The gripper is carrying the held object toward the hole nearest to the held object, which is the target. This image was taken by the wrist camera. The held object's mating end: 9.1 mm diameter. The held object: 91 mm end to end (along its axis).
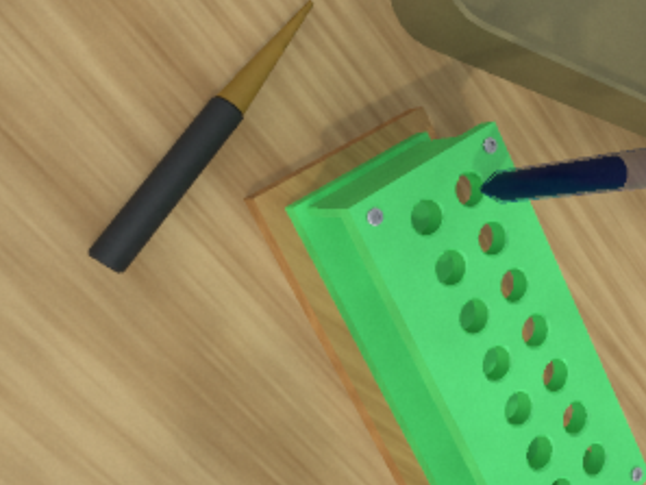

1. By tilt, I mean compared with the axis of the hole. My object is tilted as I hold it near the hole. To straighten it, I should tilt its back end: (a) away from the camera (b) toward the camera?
b
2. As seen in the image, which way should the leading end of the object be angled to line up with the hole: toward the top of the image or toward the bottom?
top
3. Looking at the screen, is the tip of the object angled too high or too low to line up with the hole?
Too low
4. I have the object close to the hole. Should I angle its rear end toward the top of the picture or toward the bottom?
Bottom
